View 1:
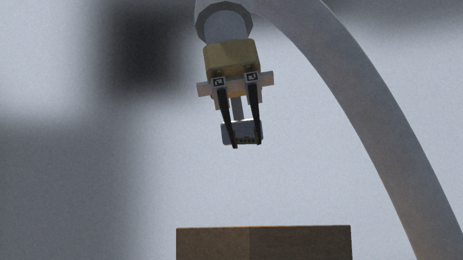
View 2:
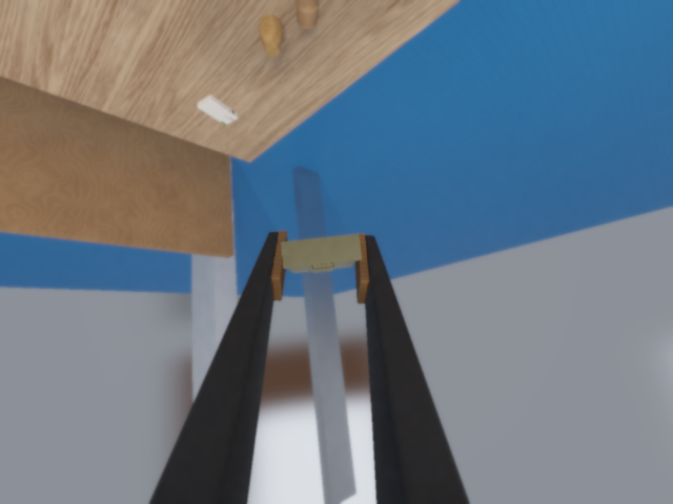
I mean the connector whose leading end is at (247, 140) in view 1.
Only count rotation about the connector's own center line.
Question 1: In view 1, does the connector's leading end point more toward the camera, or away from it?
Toward

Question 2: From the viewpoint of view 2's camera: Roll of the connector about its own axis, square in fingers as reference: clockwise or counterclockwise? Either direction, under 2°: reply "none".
Counterclockwise

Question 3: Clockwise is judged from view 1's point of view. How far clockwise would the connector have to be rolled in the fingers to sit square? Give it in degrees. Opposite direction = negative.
-8
